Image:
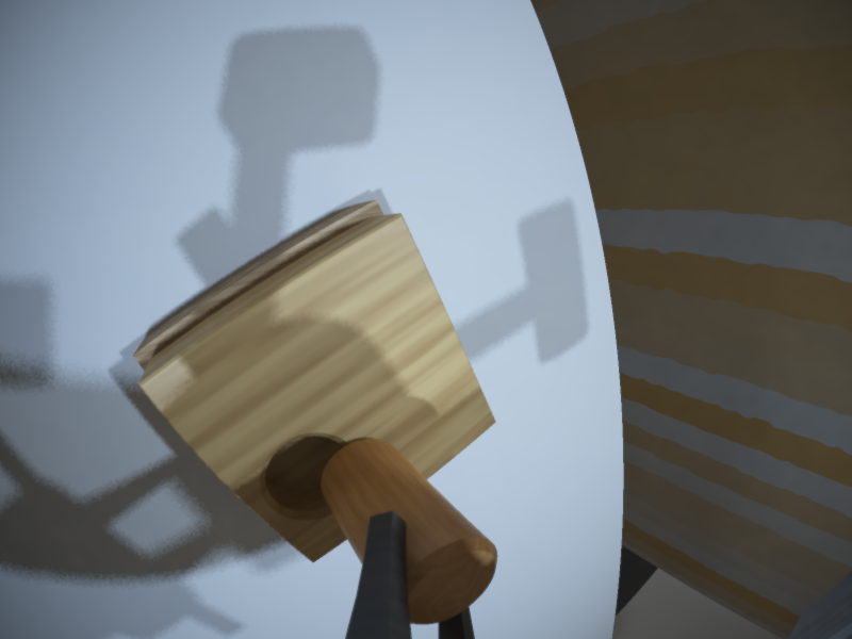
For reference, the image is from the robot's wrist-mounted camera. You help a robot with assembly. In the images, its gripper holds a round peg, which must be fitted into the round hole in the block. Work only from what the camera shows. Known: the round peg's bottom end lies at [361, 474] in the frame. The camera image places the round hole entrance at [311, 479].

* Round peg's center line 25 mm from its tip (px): [398, 523]
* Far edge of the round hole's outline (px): [331, 508]
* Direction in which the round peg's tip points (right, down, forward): [-0.50, -0.19, 0.85]
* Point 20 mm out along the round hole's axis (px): [333, 521]
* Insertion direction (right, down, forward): [-0.50, -0.19, 0.85]
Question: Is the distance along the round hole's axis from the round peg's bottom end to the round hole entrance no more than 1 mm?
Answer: Yes
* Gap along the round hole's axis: 0.2 mm
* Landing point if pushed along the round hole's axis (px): [361, 473]
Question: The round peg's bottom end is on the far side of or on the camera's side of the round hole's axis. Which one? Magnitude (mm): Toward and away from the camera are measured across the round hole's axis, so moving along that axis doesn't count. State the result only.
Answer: 7.2 mm to the far side
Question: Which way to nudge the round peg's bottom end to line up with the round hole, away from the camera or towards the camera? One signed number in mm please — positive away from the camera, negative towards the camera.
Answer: -7.2
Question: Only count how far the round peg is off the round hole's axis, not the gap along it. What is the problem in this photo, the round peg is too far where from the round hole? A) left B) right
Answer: B
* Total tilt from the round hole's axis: 0°
